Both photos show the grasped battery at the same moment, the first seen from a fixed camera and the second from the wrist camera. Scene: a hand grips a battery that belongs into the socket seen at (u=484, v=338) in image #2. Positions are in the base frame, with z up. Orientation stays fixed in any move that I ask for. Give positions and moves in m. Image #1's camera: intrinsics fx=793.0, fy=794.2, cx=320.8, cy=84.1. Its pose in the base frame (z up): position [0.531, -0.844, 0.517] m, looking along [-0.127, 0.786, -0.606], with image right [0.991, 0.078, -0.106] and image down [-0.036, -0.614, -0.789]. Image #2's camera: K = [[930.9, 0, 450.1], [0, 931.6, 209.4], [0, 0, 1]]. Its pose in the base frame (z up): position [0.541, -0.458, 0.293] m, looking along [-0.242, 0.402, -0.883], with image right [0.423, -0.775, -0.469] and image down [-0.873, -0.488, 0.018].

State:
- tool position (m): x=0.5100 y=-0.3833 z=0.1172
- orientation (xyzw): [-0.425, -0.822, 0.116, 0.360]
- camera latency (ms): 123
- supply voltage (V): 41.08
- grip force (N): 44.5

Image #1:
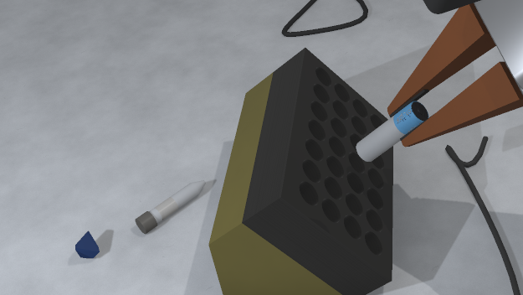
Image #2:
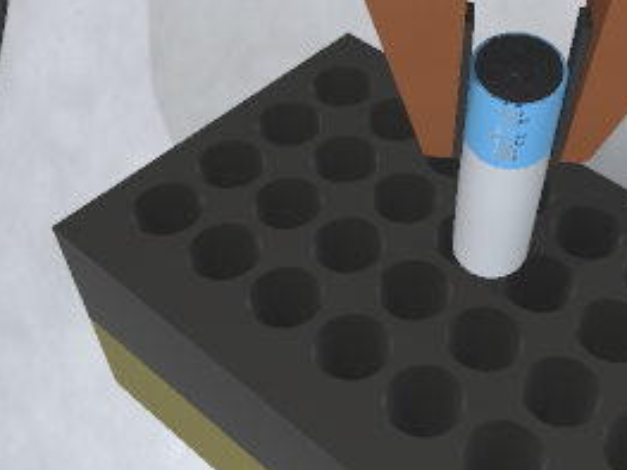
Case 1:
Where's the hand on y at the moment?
-0.3833
